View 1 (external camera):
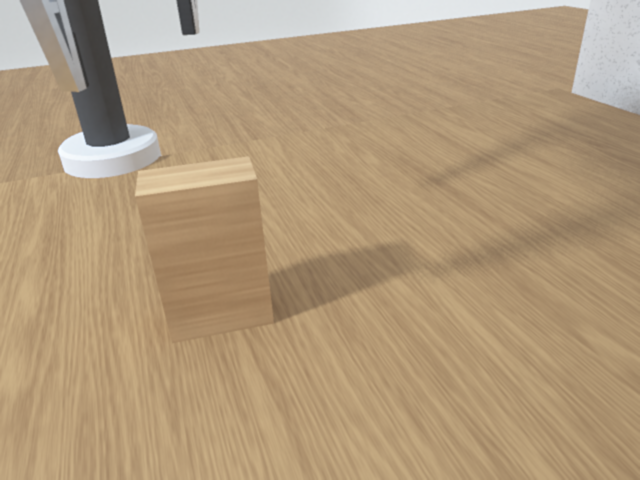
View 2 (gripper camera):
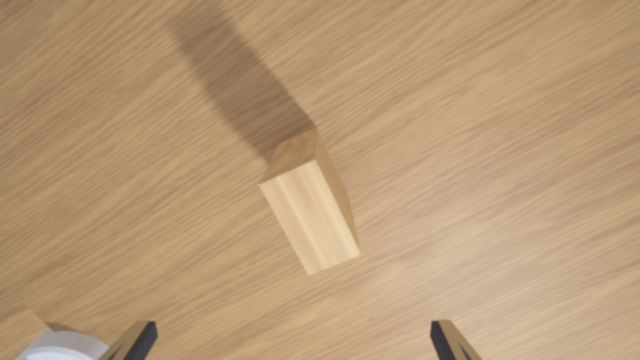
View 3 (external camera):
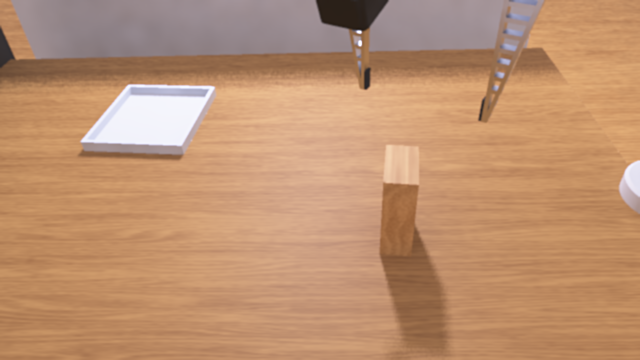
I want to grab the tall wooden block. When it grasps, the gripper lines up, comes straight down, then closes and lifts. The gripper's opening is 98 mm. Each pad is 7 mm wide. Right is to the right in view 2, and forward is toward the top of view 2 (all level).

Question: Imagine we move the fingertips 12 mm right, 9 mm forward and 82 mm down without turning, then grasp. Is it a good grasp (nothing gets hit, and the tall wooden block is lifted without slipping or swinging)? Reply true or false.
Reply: true

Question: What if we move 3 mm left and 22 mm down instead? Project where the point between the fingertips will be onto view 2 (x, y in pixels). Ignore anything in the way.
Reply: (290, 290)

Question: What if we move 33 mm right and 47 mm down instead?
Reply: (369, 258)

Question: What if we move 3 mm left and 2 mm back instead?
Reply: (285, 332)

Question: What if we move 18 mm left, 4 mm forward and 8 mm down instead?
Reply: (246, 303)

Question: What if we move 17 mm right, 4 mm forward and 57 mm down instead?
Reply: (335, 240)
